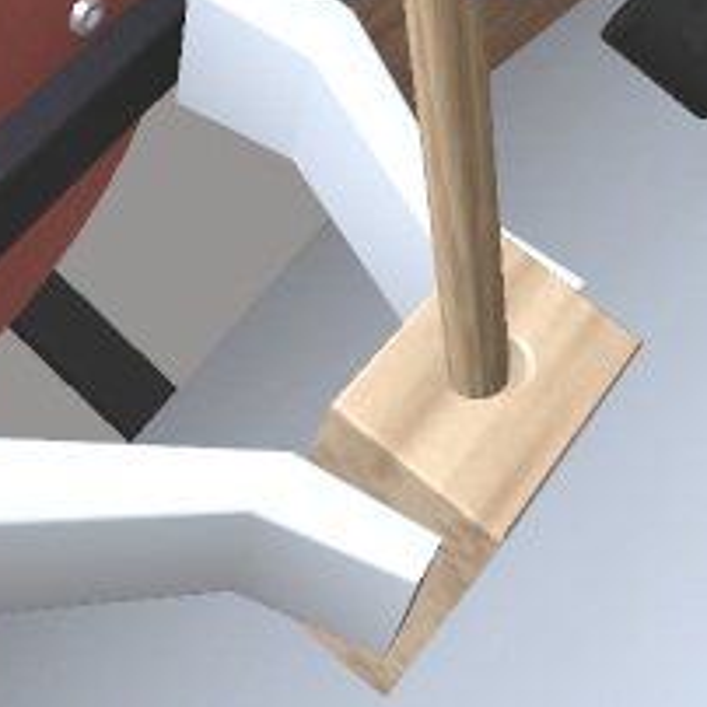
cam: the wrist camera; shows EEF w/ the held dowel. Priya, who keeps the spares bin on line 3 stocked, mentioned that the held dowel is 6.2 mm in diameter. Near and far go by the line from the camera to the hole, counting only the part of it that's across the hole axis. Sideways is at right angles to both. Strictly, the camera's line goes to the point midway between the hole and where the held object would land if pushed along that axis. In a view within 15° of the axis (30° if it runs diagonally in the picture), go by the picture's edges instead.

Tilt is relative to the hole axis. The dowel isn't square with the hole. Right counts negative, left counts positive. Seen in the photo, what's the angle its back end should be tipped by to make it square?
-21°

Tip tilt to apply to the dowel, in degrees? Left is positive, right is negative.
+21°

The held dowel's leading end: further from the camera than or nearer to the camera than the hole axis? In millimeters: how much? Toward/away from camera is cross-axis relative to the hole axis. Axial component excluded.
Nearer, 4 mm

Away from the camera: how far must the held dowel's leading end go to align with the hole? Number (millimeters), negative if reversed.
+4

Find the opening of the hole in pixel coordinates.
[497, 358]

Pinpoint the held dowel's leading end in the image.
[478, 373]

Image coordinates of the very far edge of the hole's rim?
[512, 334]

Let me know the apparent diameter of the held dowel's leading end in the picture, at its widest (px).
62 px

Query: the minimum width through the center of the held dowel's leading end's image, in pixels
51 px

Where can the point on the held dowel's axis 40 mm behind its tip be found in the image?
[450, 72]

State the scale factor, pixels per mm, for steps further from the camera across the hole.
8.5

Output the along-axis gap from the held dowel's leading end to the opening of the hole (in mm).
2 mm

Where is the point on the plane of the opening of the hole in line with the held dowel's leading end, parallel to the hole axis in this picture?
[474, 381]

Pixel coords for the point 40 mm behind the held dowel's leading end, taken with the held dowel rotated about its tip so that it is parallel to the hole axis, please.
[622, 135]

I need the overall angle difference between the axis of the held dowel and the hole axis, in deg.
21°
